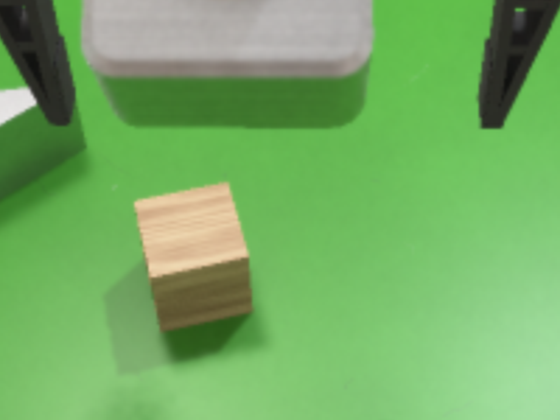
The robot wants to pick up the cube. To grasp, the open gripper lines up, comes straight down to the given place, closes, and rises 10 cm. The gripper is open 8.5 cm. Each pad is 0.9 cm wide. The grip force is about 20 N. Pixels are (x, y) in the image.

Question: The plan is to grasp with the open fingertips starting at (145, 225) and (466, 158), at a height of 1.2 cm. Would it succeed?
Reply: No
